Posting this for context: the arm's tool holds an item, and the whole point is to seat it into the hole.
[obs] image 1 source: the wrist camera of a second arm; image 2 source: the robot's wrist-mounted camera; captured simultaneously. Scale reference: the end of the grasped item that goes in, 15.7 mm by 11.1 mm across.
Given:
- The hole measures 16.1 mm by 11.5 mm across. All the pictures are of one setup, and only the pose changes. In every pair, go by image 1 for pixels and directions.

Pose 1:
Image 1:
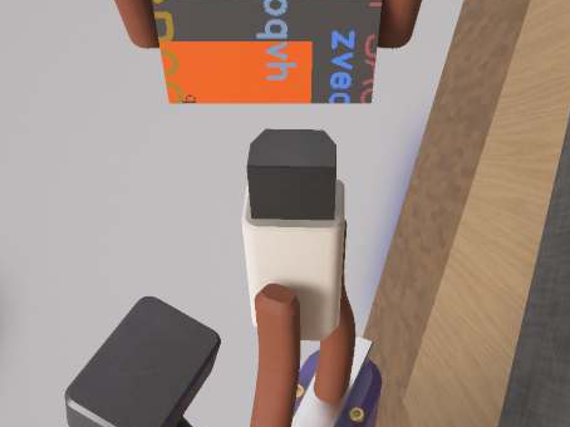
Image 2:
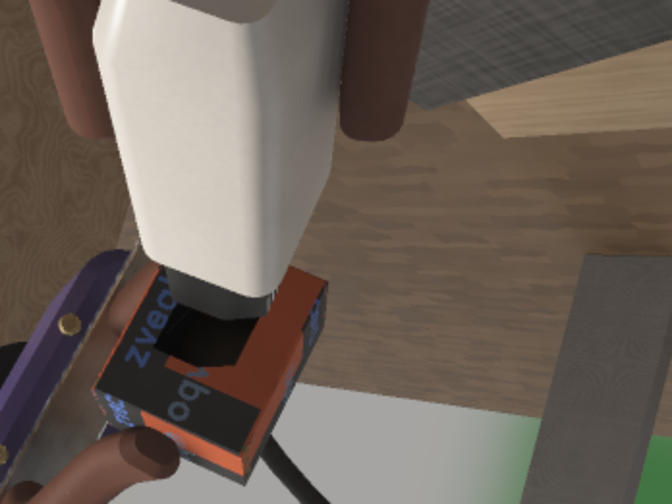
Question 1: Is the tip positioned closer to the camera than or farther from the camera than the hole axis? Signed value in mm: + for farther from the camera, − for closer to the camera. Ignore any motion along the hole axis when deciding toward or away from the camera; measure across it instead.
4.5
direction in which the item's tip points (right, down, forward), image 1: [-0.02, -0.68, -0.73]

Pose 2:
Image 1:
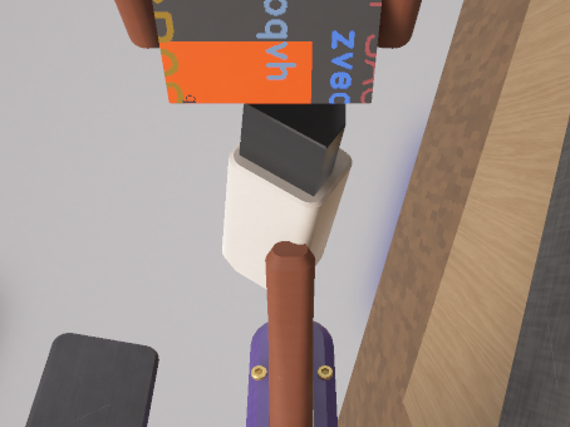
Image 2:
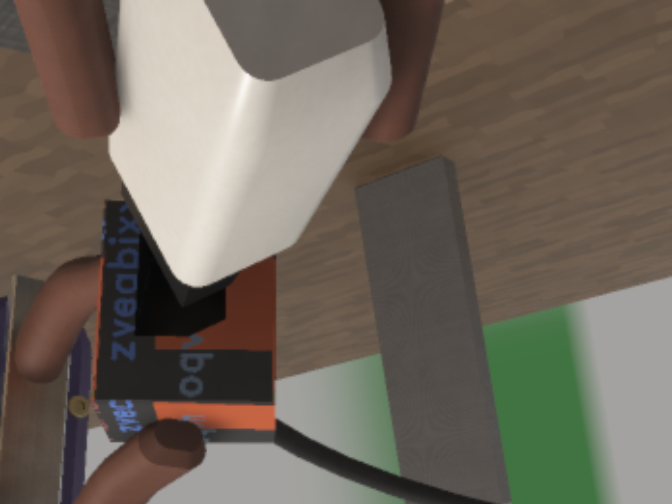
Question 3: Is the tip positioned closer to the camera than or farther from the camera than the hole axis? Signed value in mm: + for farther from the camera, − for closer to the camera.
1.9
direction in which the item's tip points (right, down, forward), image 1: [0.13, -0.53, -0.84]

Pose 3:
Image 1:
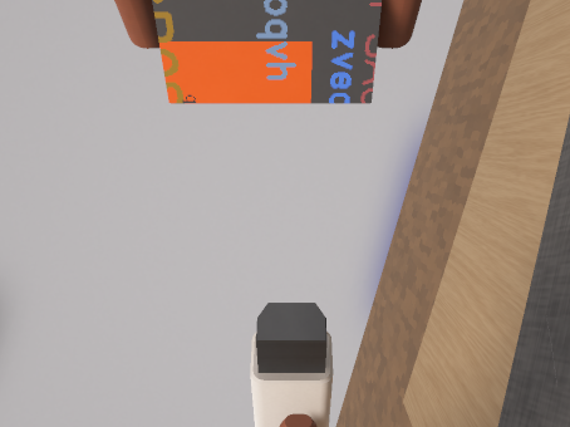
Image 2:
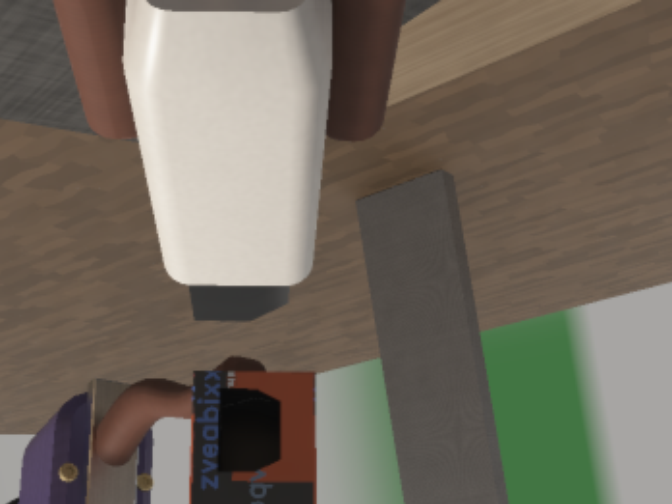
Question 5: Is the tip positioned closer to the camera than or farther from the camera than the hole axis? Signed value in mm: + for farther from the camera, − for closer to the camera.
0.2
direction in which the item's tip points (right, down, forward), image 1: [0.00, -0.68, -0.73]
